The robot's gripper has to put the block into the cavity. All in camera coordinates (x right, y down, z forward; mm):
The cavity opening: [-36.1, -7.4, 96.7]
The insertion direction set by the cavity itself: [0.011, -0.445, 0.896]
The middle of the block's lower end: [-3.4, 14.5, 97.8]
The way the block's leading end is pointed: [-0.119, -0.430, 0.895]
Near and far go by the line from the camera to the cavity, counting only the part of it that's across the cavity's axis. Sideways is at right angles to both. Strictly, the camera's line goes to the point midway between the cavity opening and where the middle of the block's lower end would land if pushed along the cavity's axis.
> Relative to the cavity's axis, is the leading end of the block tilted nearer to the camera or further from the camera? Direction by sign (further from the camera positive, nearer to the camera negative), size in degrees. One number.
+3.7
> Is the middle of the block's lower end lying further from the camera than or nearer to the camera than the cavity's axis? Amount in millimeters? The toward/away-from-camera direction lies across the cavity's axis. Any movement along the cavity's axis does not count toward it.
Further, 5 mm
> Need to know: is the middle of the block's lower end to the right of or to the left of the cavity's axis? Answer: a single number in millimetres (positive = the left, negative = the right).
-38
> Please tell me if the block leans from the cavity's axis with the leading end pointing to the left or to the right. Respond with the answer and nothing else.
Left
